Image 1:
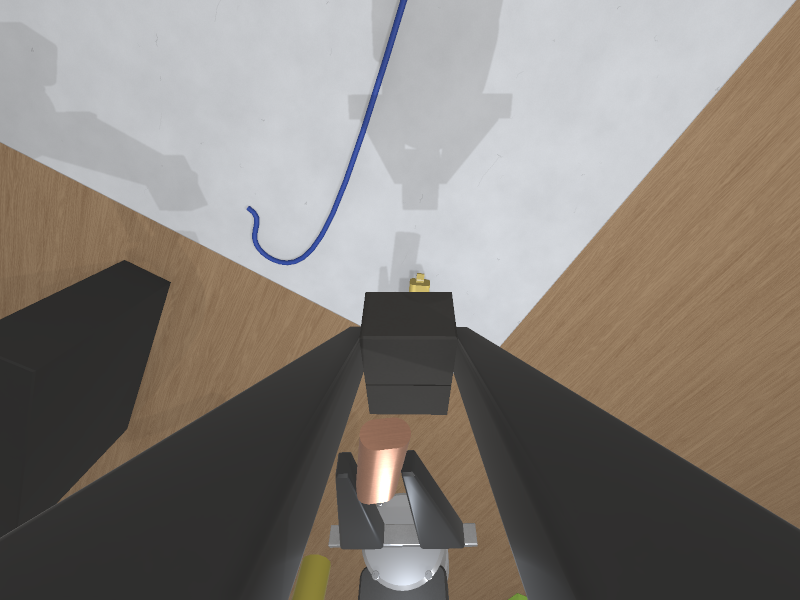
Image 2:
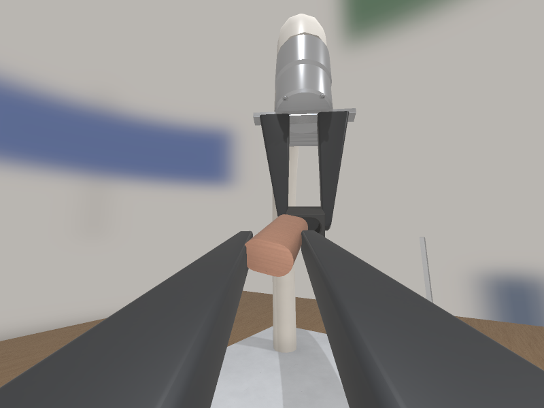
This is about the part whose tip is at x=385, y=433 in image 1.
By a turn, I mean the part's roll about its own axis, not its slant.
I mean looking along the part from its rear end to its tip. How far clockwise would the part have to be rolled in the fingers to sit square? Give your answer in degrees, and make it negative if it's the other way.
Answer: -10.8

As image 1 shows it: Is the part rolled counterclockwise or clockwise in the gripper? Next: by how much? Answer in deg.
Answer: 10.8° counterclockwise
